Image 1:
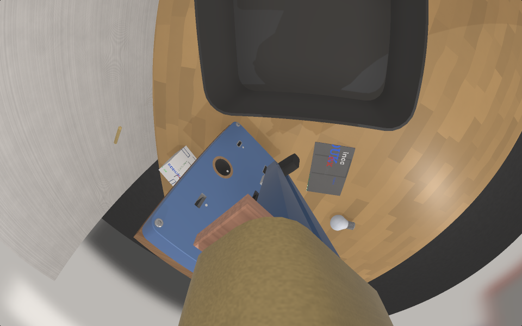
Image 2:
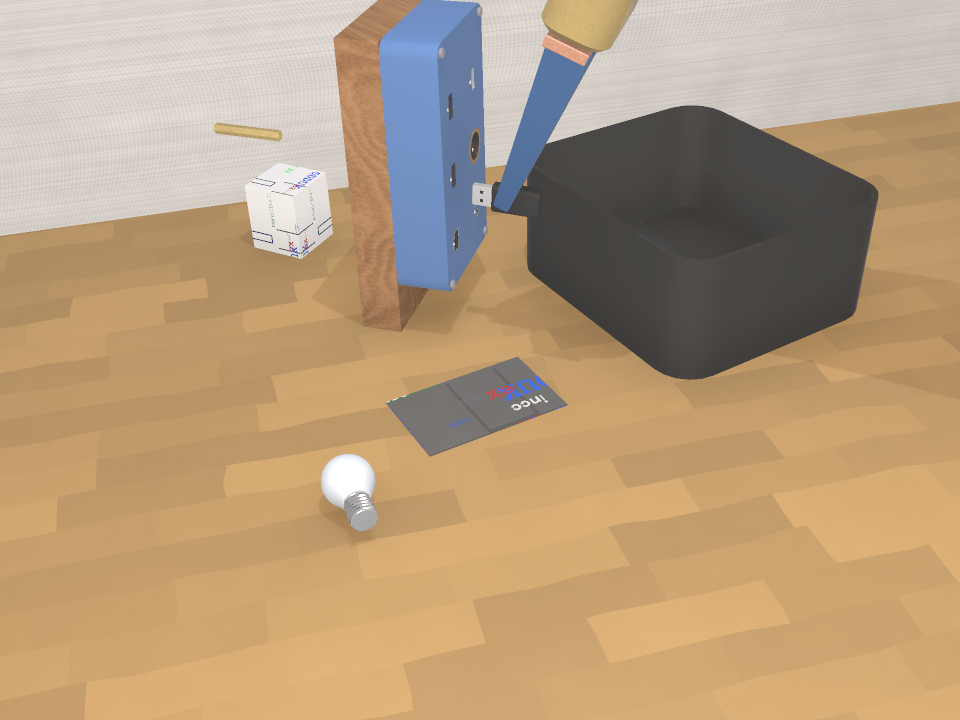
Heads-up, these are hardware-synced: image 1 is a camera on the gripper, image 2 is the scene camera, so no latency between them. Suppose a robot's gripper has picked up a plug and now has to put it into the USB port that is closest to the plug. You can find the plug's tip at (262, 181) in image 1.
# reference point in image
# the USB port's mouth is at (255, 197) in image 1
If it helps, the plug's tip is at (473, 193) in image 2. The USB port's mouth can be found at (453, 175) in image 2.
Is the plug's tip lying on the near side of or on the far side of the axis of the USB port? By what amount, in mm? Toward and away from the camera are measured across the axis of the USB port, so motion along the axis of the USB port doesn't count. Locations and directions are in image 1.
9 mm to the far side
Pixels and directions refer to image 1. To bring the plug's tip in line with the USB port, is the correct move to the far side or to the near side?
Near side
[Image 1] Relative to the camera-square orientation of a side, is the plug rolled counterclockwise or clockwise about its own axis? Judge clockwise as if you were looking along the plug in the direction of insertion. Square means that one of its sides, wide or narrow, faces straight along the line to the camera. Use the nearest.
Counterclockwise
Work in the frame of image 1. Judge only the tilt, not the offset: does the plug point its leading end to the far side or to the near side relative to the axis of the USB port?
Near side
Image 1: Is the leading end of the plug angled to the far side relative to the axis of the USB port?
No
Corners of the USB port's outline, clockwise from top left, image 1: (255, 190), (259, 194), (255, 203), (251, 200)
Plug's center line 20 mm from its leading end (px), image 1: (278, 171)
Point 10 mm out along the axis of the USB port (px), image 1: (263, 193)
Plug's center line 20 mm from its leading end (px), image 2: (506, 198)
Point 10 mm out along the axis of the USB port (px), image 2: (470, 177)
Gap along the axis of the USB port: 10 mm
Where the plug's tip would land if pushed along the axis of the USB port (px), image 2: (457, 191)
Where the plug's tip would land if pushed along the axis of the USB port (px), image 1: (255, 185)
